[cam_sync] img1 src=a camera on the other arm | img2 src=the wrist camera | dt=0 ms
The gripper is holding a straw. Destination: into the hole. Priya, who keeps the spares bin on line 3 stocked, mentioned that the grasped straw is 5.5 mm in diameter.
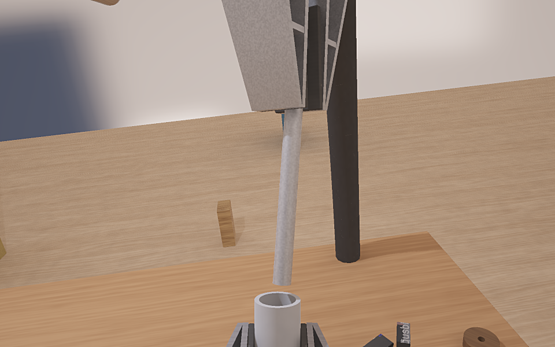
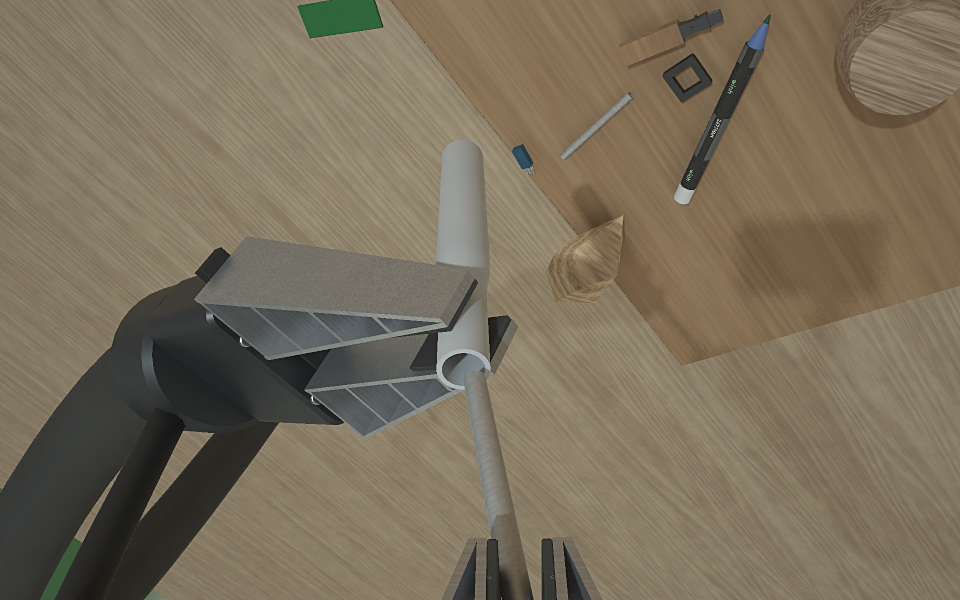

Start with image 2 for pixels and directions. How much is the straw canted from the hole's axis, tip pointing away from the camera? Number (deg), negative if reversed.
0
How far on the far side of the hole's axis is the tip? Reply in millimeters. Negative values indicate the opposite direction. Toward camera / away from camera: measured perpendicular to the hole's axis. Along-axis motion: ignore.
0
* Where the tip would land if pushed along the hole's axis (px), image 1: (281,296)
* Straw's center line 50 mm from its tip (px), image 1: (293,117)
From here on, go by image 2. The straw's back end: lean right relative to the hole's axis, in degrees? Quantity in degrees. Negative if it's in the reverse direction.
7
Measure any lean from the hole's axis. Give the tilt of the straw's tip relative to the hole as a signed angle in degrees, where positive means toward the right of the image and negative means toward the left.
-7°
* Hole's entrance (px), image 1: (277,299)
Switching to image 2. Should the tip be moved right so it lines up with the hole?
No
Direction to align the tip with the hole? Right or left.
Left
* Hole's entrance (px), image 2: (463,369)
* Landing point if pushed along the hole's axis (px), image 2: (474,368)
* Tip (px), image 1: (281,283)
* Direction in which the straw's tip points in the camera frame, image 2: [-0.14, -0.58, 0.80]
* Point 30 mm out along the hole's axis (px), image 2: (464,463)
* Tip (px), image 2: (474,379)
